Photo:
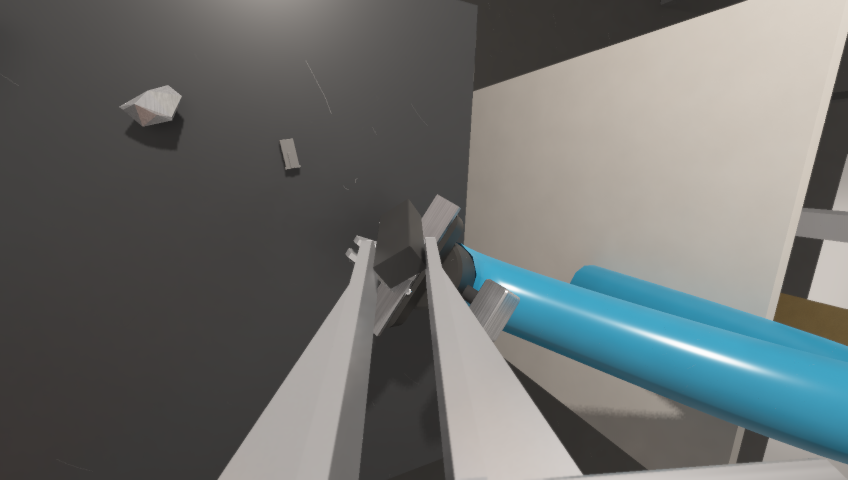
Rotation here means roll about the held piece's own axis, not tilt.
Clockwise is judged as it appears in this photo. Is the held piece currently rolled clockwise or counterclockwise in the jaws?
counterclockwise
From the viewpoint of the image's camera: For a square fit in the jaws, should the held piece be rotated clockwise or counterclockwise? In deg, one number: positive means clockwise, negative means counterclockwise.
31.0
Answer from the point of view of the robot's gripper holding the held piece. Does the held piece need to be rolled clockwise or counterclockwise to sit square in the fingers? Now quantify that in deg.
clockwise, 31.0°
